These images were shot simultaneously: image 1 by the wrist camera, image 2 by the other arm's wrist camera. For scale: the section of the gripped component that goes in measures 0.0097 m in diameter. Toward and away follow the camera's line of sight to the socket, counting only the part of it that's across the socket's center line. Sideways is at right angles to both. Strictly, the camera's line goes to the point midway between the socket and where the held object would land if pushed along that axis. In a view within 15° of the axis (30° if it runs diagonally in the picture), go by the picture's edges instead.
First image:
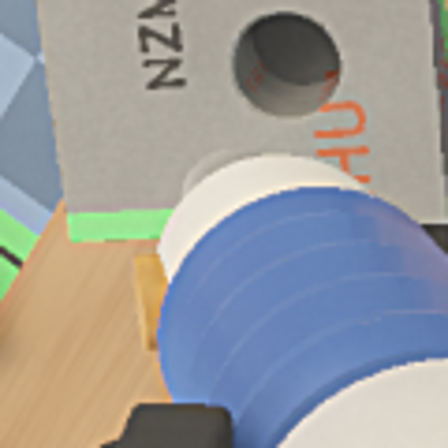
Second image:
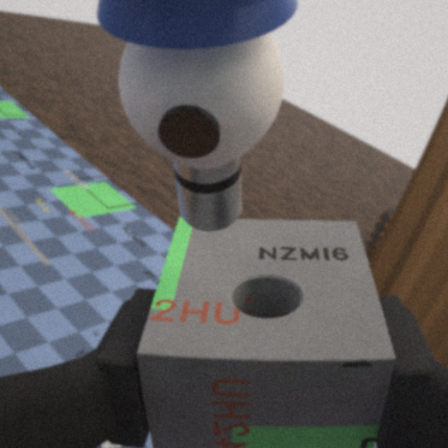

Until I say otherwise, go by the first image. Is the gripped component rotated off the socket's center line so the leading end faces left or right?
left
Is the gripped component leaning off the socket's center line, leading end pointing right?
no
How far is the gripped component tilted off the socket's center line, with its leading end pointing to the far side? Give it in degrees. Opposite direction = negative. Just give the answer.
+11
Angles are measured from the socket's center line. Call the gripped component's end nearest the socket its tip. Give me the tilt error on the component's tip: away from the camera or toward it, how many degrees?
Away from the camera, 11°
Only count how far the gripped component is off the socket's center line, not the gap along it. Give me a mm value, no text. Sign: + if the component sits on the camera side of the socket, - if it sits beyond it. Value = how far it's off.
-10
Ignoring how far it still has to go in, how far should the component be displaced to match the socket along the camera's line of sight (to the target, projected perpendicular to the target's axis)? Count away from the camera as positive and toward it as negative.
-10 mm
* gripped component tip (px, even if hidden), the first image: [230, 195]
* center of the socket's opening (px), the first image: [286, 67]
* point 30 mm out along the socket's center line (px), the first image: [238, 160]
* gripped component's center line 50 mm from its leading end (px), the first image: [359, 415]
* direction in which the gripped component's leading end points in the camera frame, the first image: [-0.25, -0.17, 0.95]
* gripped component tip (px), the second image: [210, 209]
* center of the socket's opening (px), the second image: [266, 295]
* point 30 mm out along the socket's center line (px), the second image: [271, 112]
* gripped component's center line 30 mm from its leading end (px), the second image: [198, 36]
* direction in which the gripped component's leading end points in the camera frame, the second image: [0.00, 0.76, 0.65]
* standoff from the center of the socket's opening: 13 mm
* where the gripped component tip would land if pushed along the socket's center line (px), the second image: [212, 277]
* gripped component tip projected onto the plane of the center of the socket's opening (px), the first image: [251, 154]
